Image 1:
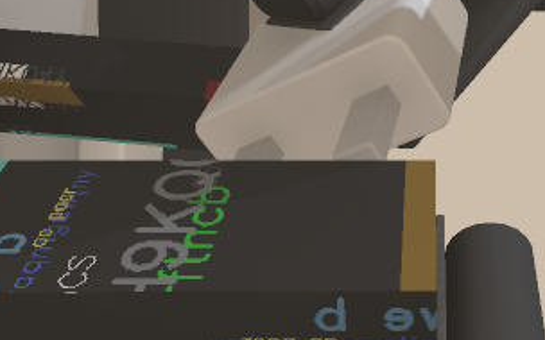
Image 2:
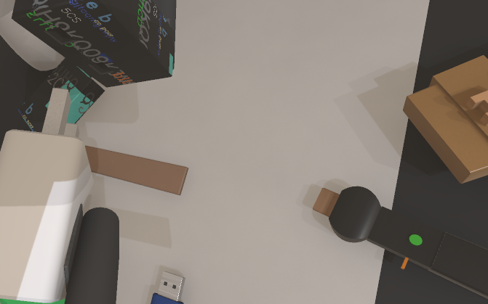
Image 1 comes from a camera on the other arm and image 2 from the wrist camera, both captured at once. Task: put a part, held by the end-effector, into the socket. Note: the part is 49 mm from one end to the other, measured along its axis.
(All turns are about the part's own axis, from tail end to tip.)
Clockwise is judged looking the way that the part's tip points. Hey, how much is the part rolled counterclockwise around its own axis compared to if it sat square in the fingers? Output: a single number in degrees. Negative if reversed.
-2
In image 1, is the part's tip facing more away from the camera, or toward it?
toward
